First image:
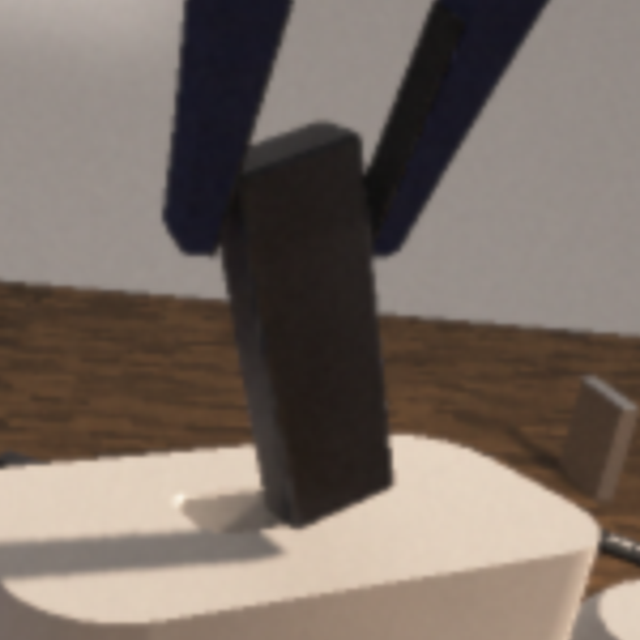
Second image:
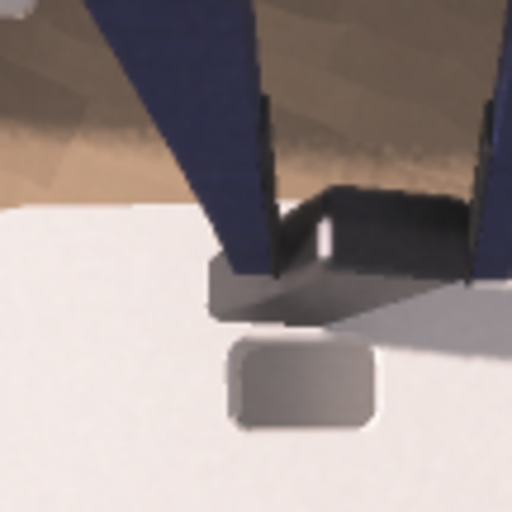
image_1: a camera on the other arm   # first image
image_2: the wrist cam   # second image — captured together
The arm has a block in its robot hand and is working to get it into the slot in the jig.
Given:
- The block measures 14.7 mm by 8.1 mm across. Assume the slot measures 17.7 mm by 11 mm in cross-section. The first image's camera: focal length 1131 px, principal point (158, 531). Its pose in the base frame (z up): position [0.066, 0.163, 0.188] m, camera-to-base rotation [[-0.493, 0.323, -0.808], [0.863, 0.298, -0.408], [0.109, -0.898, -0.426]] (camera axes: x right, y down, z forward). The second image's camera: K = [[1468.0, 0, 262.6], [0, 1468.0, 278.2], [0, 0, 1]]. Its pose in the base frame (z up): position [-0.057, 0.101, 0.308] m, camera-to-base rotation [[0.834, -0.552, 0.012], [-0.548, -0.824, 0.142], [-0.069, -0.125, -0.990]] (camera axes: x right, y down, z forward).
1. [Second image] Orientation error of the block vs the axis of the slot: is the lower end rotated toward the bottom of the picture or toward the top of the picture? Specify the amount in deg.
down, 0.8°
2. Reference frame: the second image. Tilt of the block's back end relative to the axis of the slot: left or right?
right
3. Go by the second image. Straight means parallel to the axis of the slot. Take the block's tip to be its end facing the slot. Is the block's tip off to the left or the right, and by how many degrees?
The left, 20.2°
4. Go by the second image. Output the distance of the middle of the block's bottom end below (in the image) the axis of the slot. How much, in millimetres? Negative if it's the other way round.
-10.6
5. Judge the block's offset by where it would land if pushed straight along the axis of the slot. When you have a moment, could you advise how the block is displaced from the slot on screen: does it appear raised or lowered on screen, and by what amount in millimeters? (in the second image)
Raised, 10.6 mm
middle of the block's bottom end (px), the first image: (329, 497)
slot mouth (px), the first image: (249, 507)
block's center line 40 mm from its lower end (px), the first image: (285, 172)
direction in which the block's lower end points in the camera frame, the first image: [0.20, 0.80, 0.57]
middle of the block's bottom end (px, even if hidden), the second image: (267, 291)
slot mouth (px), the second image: (304, 383)
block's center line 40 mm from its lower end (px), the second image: (389, 237)
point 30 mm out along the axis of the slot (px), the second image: (291, 367)
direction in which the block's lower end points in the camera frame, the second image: [-0.28, 0.13, 0.95]
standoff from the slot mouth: 5.7 mm
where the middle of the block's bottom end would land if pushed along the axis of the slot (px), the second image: (270, 296)
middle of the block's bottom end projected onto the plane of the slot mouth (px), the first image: (321, 540)
